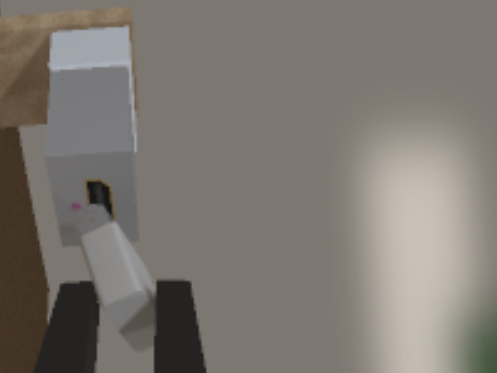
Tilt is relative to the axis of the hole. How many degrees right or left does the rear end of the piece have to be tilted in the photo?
14° left.

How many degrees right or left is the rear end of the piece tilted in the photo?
14° right.

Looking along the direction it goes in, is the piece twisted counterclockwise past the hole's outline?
Yes.

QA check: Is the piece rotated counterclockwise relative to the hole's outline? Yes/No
Yes

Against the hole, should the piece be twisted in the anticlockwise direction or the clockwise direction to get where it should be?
clockwise
